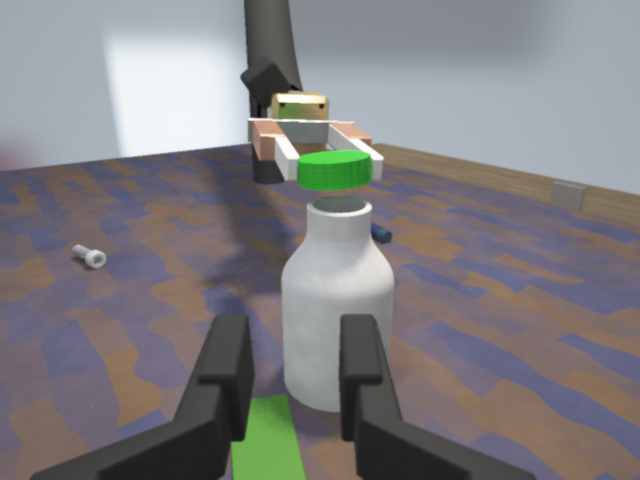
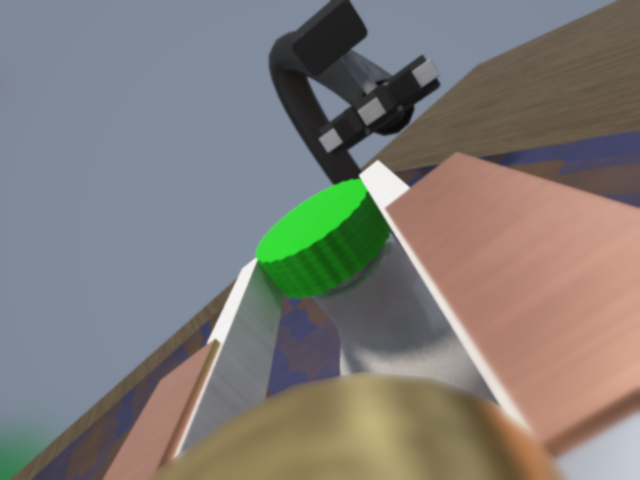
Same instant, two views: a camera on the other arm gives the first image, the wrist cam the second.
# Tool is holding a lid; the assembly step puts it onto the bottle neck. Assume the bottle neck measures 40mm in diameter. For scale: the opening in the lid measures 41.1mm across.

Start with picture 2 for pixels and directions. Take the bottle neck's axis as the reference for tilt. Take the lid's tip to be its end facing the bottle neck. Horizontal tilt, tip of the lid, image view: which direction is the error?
Left
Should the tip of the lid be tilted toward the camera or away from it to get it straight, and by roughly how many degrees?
Toward the camera, 4°
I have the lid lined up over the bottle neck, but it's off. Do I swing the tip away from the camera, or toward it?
Toward the camera.
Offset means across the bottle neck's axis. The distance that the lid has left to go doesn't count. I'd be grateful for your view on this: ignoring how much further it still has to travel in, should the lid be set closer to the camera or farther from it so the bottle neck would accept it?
farther
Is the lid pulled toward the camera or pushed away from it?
pulled
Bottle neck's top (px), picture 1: (339,204)
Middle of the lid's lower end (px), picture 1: (335,181)
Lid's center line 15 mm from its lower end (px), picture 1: (333,158)
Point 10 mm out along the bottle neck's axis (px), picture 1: (339,189)
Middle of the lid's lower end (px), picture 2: (334,253)
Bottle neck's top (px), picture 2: (349,263)
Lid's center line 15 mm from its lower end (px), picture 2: (311,220)
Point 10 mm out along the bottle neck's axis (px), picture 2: (334,244)
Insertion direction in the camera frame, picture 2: [0.59, 0.75, 0.29]
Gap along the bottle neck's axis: 11.4 mm
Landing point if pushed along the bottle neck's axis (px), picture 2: (352,276)
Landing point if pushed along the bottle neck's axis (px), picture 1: (334,199)
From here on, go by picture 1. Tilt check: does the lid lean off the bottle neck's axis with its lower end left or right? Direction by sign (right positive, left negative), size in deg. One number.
5
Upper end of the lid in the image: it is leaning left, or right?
left
